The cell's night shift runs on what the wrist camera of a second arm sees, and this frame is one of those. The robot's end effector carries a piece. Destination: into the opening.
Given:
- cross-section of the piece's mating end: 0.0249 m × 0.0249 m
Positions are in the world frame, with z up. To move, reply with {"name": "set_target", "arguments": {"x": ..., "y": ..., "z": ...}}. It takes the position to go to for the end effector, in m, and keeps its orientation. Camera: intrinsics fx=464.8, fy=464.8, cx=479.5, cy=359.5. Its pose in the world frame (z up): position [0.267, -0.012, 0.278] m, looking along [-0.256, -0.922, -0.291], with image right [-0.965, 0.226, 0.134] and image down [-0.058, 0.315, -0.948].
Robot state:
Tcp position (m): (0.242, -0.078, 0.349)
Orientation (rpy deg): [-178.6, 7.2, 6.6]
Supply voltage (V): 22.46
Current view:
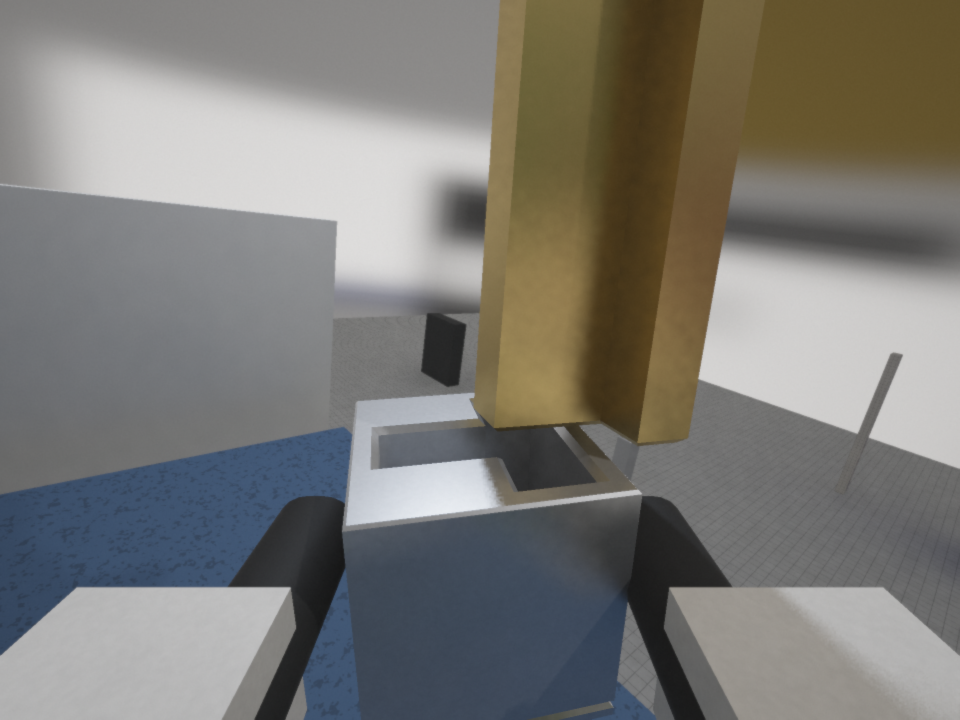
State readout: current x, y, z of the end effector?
(0.242, -0.078, 0.349)
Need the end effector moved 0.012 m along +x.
{"name": "set_target", "arguments": {"x": 0.254, "y": -0.078, "z": 0.349}}
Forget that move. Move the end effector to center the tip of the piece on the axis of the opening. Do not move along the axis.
{"name": "set_target", "arguments": {"x": 0.255, "y": -0.078, "z": 0.347}}
